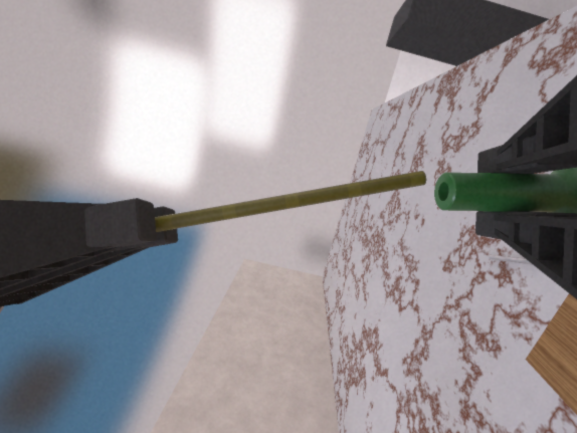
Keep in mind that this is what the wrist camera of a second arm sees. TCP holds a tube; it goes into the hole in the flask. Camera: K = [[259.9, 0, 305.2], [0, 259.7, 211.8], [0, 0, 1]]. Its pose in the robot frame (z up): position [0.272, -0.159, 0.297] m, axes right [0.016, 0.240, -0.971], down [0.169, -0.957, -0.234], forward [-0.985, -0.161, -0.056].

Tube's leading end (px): (422, 177)
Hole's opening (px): (443, 191)
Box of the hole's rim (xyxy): [438, 181, 448, 201]
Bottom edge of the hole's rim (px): (442, 201)
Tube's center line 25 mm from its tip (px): (342, 192)
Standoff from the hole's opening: 4.1 mm
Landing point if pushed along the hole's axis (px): (436, 178)

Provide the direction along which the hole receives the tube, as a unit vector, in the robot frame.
[0.00, 0.22, -0.97]

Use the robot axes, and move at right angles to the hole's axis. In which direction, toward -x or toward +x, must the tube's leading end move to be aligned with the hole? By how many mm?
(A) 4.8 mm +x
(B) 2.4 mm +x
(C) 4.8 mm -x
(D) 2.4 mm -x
A

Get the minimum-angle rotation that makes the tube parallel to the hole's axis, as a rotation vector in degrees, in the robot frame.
[-11, -1, 0]

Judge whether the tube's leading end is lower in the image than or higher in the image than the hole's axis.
Higher

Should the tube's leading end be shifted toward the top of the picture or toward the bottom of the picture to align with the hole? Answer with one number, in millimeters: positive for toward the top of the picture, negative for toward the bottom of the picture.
-3.9

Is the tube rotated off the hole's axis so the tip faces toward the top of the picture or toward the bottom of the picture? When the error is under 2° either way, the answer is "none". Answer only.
Up

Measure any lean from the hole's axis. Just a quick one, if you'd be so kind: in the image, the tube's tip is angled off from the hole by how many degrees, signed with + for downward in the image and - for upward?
-11°

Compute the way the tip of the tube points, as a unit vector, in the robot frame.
[-0.03, 0.40, -0.92]

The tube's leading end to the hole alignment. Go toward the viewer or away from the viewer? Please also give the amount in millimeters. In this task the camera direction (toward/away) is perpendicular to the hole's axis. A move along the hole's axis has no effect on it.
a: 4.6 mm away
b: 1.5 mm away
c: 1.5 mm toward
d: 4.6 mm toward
d
